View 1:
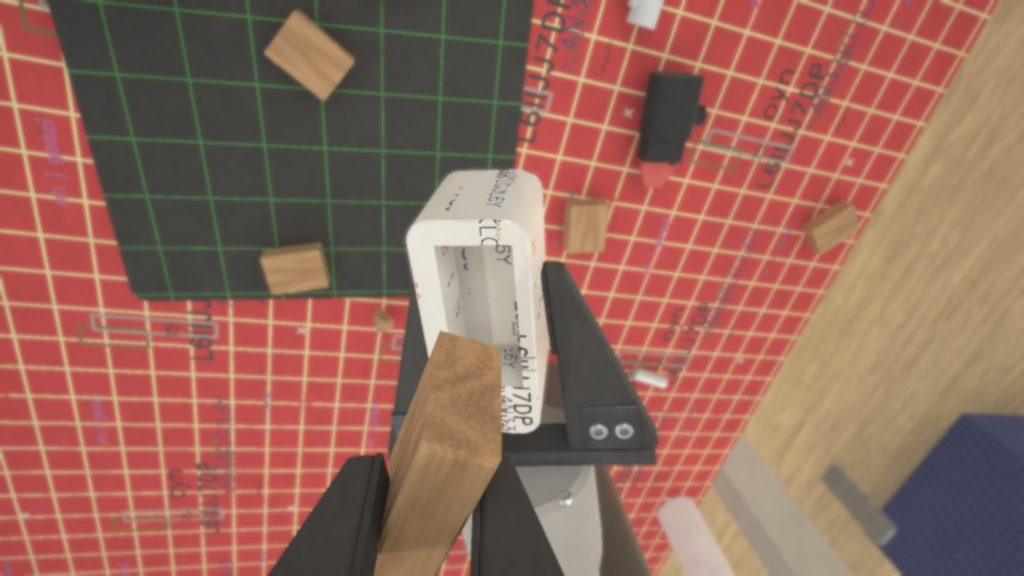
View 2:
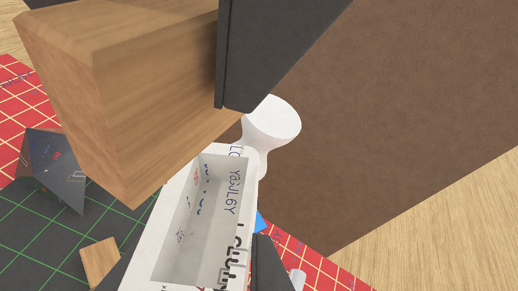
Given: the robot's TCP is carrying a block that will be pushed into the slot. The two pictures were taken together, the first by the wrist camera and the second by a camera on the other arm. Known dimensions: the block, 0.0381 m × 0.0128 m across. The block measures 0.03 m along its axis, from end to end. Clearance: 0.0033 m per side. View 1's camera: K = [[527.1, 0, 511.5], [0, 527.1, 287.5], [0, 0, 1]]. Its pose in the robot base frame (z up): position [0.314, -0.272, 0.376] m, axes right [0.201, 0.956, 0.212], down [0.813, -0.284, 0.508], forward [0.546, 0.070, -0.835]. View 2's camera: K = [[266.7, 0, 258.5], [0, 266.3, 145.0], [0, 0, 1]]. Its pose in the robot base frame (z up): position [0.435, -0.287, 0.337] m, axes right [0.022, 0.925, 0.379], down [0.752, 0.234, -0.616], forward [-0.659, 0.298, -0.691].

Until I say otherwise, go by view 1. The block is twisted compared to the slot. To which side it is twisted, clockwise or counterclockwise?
Clockwise
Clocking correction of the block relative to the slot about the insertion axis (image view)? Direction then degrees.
CCW 25 deg
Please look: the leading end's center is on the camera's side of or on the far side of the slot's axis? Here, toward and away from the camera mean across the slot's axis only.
far side
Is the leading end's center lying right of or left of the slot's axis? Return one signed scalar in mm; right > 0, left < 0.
-2.7
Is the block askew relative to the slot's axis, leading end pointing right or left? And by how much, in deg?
left, 8°
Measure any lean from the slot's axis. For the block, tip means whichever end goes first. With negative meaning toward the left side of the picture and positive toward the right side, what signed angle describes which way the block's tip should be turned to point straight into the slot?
+8°
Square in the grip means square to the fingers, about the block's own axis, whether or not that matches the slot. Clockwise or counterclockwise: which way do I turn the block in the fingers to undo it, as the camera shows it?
counterclockwise
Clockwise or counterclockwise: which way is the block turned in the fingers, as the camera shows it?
clockwise
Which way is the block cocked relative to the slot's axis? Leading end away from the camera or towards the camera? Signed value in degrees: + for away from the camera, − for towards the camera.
+3
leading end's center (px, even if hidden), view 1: (442, 402)
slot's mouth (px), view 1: (481, 321)
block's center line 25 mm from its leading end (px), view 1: (429, 502)
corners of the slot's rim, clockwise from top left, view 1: (433, 245), (512, 245), (523, 387), (456, 384)
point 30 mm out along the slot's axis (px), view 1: (456, 401)
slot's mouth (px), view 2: (208, 207)
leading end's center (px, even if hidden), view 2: (182, 138)
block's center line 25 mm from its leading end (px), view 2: (180, 30)
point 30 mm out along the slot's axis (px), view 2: (196, 136)
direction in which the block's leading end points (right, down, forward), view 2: [-0.19, 0.67, 0.71]
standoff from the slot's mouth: 29.8 mm
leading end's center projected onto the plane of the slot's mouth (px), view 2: (197, 208)
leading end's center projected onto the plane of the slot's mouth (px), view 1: (470, 323)
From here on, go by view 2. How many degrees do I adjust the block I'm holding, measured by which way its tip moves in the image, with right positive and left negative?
8°
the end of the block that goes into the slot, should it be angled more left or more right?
right
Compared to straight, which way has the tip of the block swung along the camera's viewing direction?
Away from the camera
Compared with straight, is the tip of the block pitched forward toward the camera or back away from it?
The tip is pitched back away from the camera.
